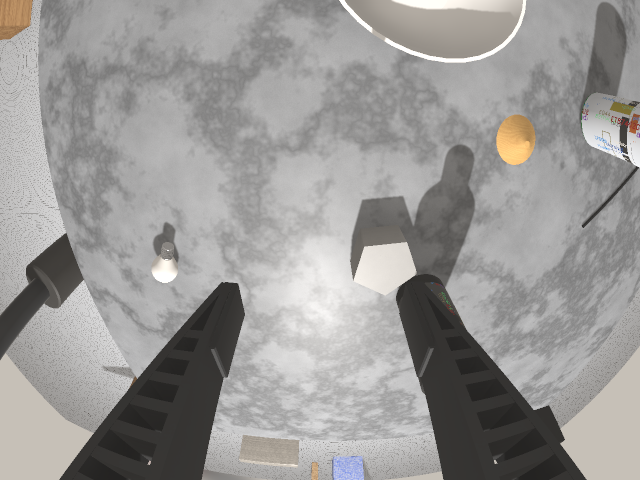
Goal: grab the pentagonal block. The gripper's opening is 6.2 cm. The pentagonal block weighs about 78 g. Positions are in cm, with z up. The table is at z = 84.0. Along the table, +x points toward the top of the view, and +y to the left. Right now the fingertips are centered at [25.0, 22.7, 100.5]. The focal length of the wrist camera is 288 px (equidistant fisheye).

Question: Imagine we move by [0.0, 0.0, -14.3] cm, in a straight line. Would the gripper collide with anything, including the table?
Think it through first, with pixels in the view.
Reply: Path of the gripper's tip: [322, 300] to [321, 181]
Height above the table: 16.5 cm to 2.2 cm
Nothing is in the way.
Answer: No.

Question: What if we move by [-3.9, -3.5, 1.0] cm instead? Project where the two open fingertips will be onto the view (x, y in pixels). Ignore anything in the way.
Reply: [330, 378] and [459, 368]

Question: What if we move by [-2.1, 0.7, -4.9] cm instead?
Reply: [254, 270] and [363, 270]

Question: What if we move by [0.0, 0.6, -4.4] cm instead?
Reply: [249, 242] and [370, 241]

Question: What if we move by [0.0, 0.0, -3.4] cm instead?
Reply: [257, 252] and [385, 251]

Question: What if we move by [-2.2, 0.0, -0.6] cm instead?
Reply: [253, 326] and [390, 325]

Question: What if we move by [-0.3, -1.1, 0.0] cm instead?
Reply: [271, 307] and [427, 304]

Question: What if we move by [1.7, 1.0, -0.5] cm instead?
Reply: [213, 256] and [380, 256]

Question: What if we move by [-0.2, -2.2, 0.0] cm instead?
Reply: [298, 303] and [451, 299]
